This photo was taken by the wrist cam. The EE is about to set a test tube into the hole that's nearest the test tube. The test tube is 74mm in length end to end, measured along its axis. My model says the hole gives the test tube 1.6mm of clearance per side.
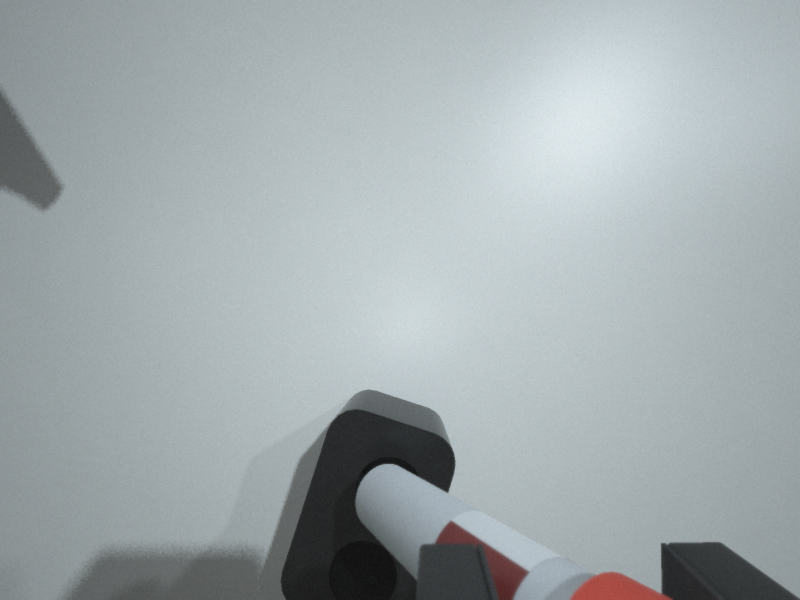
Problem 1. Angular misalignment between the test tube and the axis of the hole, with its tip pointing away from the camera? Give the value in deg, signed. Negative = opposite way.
9
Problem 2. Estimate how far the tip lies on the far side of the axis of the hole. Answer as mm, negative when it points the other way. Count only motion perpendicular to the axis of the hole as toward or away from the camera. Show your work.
Tip at x=383, y=495, hole at x=388, y=491
Gap along the axis ≈ 11.2 mm
Pushed straight in, it lands at x=386, y=478
Its miss has a component of 12.2 px nearer to the camera
Scale that way ≈ 3.62 px/mm
Offset = 12.2 / 3.62 = 3.4 mm
Final answer: -3.4
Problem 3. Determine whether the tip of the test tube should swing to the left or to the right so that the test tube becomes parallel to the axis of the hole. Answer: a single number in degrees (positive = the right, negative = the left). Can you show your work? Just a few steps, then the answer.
Tip at x=383, y=495
30 mm back along its center line: x=448, y=545
If it were straight, that would be at x=373, y=568
The difference has a component of 73.0 px to the right
At about 5.49 px/mm, that's 73.0 / 5.49 = 13.3 mm
Its back end leans asin(13.3 / 30) = 26° that way, so its tip points to the left
Final answer: 26
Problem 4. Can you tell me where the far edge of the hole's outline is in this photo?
x=384, y=526
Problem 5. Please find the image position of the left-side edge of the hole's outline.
x=355, y=486
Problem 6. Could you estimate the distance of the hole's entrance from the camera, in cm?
12.3 cm
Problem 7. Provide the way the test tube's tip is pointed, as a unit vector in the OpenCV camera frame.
[-0.44, 0.14, 0.89]
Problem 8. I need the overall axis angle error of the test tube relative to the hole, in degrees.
28°
